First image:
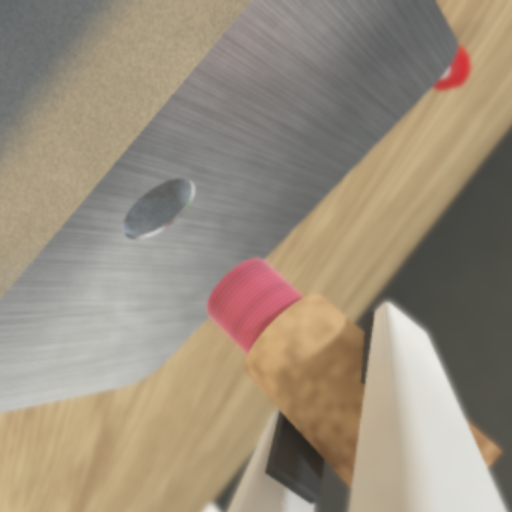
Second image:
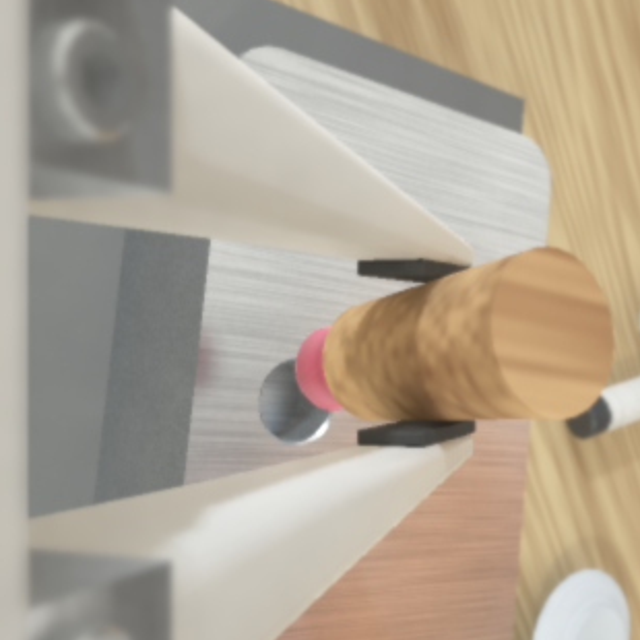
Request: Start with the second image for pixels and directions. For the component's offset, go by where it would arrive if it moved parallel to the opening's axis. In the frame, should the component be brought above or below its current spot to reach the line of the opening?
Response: Below
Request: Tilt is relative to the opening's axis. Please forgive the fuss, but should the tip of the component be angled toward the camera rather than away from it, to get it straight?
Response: Yes
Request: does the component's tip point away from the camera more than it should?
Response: yes
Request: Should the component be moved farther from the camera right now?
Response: Yes
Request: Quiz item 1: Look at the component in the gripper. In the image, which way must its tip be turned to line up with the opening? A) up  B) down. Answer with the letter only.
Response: A
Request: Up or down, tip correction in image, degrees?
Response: Up 7°
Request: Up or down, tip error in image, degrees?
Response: Down 7°
